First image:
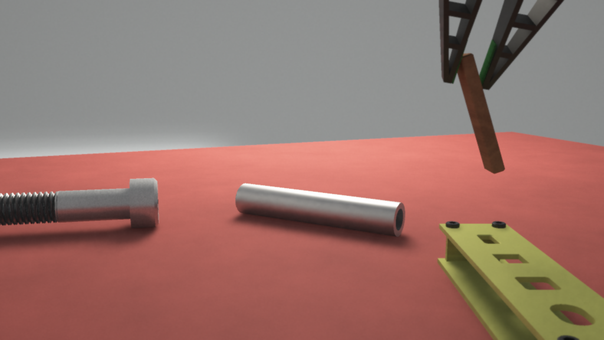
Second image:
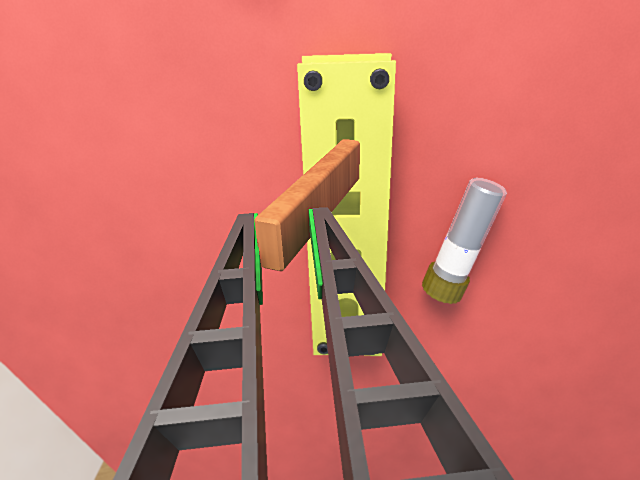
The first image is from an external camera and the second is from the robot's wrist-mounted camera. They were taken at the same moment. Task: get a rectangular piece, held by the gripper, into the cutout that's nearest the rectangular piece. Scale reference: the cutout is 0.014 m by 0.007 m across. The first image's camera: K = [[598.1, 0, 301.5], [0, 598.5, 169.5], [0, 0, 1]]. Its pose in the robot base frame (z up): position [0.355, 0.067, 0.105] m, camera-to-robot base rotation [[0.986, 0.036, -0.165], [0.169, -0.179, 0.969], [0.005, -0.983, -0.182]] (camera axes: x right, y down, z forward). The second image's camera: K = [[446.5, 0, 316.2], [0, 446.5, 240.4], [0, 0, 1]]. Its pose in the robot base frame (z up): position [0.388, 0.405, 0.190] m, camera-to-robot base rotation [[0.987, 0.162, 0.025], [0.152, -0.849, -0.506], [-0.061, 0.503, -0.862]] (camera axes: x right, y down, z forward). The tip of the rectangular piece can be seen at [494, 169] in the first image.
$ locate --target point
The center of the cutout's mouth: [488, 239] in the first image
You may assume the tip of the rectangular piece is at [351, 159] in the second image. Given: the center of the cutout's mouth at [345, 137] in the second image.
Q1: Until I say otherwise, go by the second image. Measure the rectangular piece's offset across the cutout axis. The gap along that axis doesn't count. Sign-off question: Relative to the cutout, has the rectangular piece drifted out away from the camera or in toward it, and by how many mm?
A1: In toward the camera, 3.2 mm
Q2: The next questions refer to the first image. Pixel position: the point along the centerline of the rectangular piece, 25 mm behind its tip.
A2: [480, 120]
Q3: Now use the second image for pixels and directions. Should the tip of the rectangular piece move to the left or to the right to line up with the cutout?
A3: left
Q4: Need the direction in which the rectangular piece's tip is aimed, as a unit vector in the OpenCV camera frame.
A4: [0.38, -0.48, 0.79]
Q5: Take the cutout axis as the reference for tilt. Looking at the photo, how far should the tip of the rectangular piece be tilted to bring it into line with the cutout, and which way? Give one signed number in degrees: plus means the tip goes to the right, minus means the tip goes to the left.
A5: -19°
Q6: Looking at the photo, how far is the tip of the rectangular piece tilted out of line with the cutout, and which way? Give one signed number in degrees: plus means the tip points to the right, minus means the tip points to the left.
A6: 19°
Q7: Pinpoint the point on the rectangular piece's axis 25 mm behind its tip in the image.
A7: [321, 190]
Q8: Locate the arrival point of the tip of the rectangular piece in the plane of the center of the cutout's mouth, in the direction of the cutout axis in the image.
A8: [350, 129]
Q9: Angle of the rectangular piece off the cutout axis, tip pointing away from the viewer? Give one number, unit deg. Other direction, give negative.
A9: 0
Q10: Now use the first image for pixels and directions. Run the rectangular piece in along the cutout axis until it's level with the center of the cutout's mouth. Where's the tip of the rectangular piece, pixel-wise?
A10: [490, 237]
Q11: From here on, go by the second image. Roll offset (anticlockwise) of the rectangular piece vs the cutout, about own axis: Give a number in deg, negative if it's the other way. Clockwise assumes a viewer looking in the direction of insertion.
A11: 0
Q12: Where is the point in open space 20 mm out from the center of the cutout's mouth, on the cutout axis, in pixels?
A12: [345, 155]
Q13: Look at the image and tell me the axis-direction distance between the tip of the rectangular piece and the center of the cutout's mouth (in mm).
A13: 33.0
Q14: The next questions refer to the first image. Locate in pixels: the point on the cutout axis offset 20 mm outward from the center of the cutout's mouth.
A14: [491, 198]
